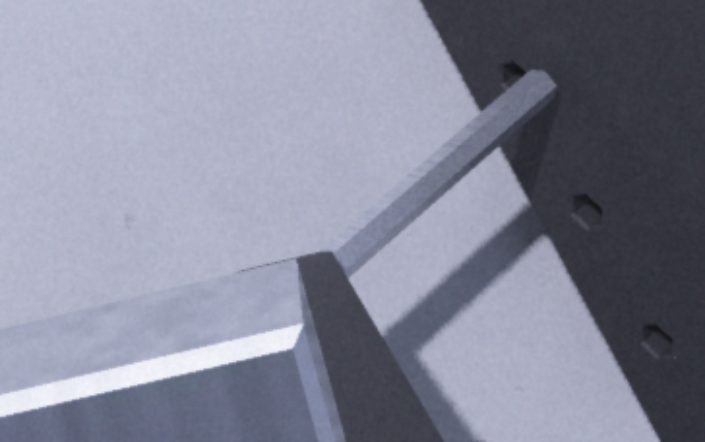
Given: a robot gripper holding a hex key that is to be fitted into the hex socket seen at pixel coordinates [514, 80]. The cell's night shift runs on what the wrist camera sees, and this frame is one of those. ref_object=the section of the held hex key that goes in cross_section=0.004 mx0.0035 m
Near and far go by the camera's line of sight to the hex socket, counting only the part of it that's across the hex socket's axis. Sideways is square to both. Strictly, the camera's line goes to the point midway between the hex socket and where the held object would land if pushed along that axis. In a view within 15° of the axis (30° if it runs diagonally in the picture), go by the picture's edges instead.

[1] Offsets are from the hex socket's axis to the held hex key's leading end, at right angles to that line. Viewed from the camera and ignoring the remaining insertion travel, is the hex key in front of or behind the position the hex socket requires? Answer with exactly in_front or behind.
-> in_front
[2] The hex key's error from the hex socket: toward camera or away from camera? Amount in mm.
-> Toward camera, 6 mm.
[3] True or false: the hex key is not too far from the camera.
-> True
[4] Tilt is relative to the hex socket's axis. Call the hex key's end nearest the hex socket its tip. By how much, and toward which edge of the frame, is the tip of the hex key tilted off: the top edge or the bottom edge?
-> 3° toward the top edge
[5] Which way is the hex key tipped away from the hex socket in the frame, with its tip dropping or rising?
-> rising
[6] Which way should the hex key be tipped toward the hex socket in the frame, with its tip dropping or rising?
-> dropping
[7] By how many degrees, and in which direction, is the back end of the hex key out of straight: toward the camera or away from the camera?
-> 2°, away from the camera
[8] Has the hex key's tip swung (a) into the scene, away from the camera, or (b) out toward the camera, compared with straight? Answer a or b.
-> b
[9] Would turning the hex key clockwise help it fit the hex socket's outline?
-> No.
